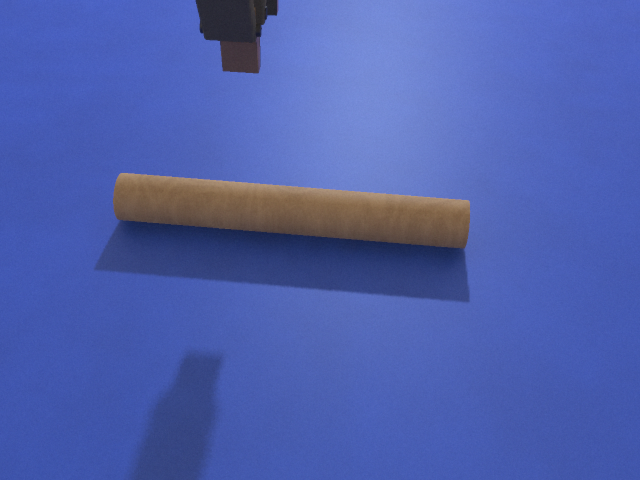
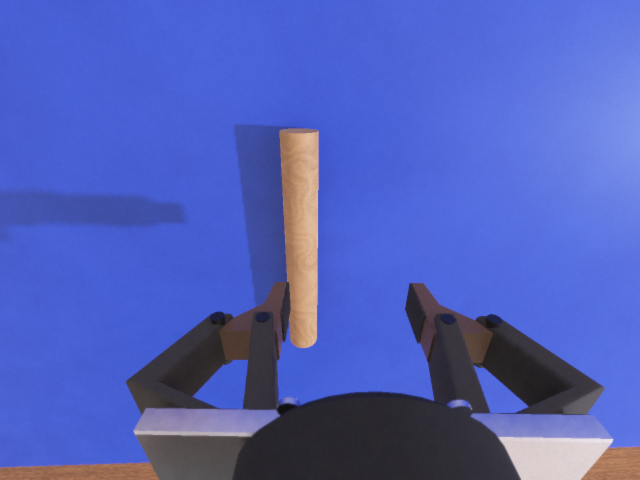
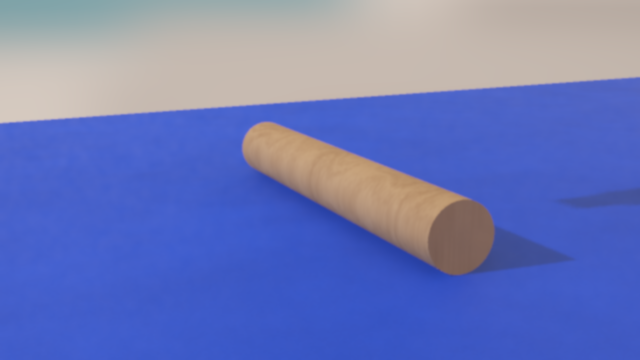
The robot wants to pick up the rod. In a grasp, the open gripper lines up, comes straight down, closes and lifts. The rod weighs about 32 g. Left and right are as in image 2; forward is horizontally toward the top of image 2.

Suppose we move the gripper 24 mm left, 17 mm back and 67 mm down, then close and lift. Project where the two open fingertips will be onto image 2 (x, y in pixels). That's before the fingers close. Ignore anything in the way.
[265, 251] and [339, 251]

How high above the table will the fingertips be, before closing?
11 mm

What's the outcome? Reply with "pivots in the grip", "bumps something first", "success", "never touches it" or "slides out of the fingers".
success

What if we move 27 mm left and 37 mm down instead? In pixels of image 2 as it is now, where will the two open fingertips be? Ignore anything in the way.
[247, 251] and [338, 251]

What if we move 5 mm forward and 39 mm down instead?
[297, 240] and [390, 241]

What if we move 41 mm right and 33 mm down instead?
[376, 255] and [470, 256]
